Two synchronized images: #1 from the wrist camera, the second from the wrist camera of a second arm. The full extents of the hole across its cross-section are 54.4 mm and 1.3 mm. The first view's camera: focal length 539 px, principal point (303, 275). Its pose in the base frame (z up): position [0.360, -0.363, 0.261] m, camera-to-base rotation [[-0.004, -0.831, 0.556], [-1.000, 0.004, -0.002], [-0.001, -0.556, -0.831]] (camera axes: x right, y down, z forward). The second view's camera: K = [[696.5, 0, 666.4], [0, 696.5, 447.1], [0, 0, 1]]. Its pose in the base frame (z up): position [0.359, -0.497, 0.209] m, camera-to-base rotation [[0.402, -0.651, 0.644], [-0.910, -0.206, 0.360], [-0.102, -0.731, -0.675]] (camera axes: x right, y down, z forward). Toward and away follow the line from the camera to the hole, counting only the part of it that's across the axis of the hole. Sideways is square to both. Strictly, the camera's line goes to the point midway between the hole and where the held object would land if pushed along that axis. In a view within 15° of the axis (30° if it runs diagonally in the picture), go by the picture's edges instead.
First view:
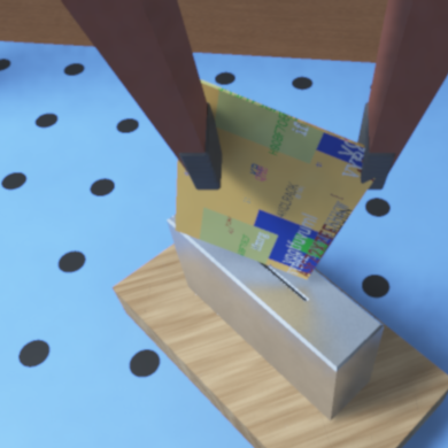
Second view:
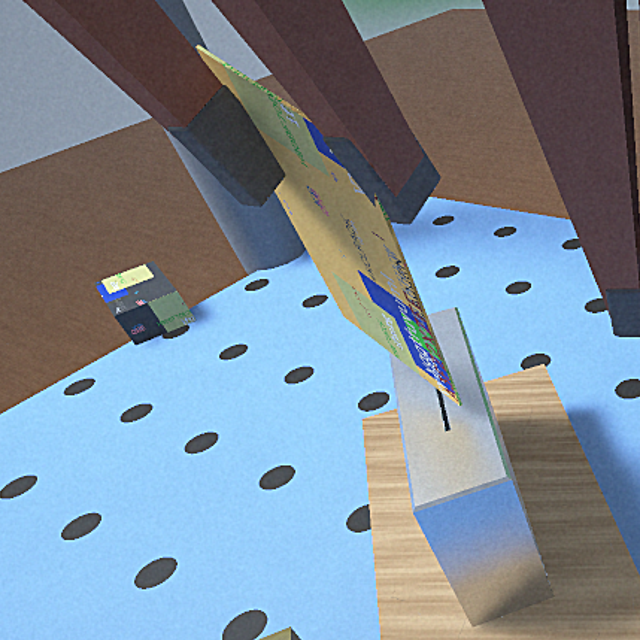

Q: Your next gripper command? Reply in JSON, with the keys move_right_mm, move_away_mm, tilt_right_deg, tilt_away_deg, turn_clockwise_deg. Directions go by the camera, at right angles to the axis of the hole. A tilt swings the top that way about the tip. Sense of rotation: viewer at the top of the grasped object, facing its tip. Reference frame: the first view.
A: {"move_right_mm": 6.3, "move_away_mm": 4.0, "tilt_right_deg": -11, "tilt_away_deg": 14, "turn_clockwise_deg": 29}

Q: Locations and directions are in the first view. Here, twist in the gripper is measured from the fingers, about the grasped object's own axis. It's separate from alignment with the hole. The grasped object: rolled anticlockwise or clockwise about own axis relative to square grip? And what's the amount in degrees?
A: clockwise, 17°
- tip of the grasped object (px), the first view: (242, 254)
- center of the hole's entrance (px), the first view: (258, 260)
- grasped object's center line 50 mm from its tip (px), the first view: (263, 189)
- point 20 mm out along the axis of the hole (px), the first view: (255, 229)
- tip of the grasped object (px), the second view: (400, 359)
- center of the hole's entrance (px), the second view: (436, 380)
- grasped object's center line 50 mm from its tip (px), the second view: (340, 233)
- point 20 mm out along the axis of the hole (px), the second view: (414, 327)
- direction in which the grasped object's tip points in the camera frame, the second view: [-0.03, 0.51, 0.86]
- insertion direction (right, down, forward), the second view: [0.10, 0.73, 0.67]
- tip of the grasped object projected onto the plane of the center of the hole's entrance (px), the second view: (412, 386)
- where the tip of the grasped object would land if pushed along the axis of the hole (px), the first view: (244, 270)

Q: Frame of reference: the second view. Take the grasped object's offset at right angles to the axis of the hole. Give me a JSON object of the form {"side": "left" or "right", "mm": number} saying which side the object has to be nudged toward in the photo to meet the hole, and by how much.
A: {"side": "right", "mm": 7}

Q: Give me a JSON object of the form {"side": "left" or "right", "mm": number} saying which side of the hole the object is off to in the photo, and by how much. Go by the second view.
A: {"side": "left", "mm": 7}
